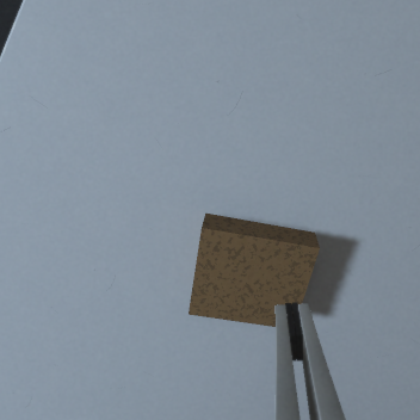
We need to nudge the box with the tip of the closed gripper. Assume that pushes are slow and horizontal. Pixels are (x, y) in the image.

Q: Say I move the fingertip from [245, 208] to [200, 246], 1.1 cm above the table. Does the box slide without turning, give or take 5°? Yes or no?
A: No
